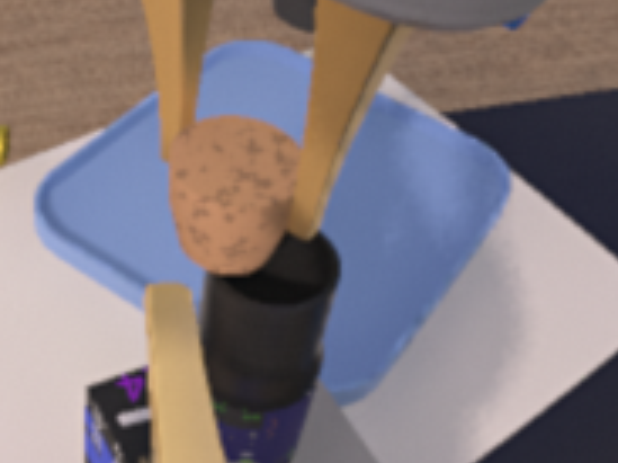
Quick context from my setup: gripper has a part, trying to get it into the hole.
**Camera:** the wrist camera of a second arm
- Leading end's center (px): (225, 238)
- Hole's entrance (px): (274, 260)
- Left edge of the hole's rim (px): (215, 249)
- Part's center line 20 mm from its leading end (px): (236, 169)
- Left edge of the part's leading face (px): (178, 229)
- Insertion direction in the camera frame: [-0.02, 0.73, 0.68]
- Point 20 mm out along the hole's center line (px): (287, 195)
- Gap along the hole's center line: 9.1 mm
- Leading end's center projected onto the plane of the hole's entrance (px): (221, 266)
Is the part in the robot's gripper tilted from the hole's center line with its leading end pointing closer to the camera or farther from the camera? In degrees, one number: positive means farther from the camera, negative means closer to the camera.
0
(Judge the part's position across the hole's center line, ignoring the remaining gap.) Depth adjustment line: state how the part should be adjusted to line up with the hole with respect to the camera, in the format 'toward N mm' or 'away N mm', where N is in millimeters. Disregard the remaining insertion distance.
away 4.9 mm
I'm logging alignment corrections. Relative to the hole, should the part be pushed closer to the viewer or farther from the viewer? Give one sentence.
It should be pushed farther from the viewer.
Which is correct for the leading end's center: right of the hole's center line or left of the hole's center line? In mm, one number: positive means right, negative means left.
-11.5
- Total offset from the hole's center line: 12.5 mm
